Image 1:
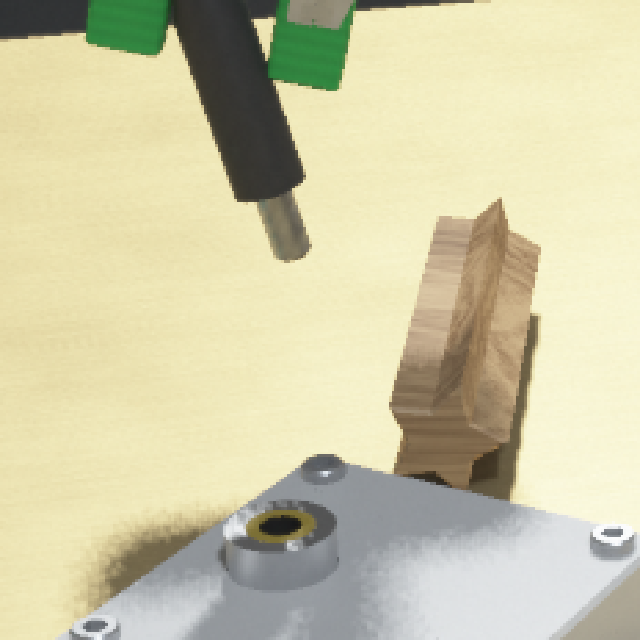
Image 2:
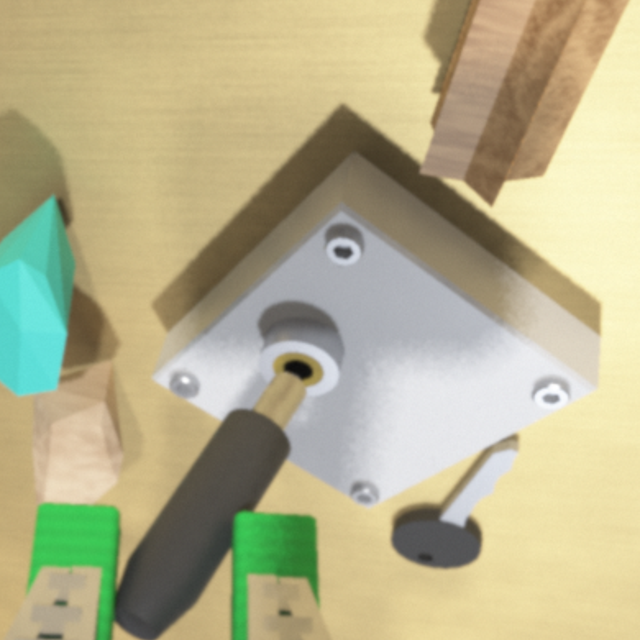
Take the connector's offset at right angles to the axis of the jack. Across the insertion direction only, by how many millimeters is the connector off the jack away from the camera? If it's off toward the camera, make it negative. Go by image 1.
+29 mm
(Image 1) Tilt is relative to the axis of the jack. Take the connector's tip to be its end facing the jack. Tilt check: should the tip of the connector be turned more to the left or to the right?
left
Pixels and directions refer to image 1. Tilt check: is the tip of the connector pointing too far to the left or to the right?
right
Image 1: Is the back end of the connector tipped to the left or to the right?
left
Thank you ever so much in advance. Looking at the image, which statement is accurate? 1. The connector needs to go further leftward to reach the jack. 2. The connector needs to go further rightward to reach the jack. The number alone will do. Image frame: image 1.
1
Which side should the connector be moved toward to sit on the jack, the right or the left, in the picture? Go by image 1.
left
